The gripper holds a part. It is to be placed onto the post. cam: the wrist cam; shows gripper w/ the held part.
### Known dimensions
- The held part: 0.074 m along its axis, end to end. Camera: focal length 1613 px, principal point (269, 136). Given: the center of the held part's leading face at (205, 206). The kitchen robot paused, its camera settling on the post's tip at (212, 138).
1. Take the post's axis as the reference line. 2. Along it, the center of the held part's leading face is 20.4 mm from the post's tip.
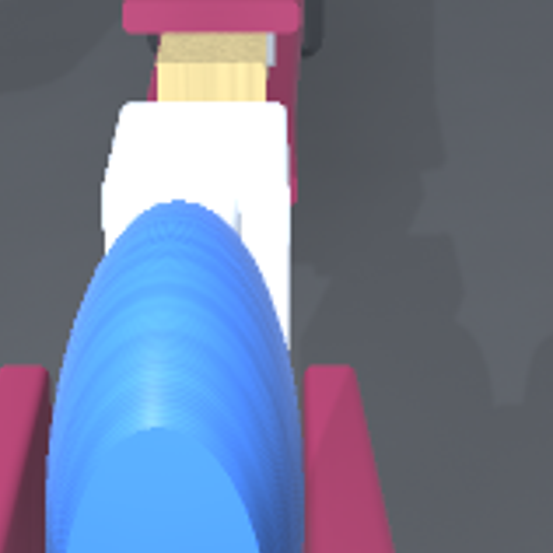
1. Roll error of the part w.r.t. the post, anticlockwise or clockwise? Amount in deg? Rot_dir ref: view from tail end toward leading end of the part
0.0°

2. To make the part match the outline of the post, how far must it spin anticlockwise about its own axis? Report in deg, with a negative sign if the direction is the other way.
0.0

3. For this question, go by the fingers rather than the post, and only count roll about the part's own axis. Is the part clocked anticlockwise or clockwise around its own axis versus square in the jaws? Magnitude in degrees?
0.0°

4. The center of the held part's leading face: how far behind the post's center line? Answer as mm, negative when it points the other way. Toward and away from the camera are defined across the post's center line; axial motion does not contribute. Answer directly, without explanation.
0.0

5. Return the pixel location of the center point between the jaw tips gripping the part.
(179, 486)

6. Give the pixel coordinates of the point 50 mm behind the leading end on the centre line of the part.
(183, 451)

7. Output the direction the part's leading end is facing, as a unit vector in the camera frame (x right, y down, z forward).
[0.00, -0.38, 0.93]

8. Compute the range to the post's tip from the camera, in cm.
20.2 cm

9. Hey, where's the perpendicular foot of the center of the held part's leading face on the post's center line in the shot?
(205, 206)

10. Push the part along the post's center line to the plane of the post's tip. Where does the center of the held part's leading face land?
(212, 138)
